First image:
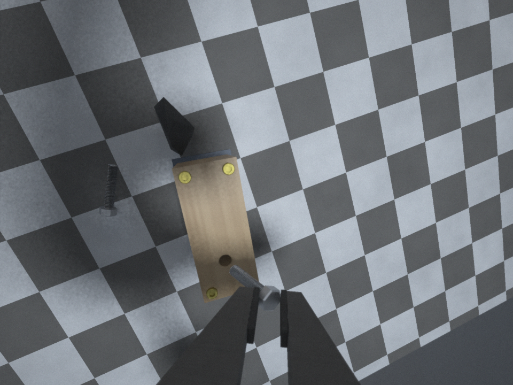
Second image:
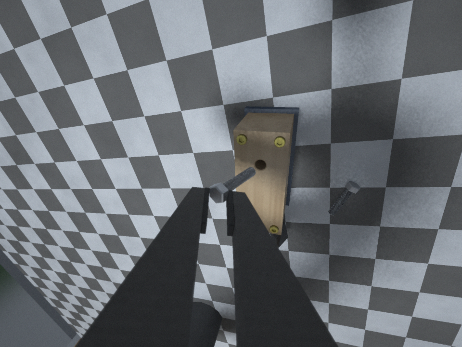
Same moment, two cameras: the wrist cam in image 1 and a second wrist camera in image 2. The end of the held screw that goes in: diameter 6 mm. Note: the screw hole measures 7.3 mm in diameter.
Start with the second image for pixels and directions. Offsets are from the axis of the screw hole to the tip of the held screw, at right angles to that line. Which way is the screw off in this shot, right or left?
It's off to the left.
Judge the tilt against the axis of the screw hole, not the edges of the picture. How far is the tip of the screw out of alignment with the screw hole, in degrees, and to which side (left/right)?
21 degrees, right
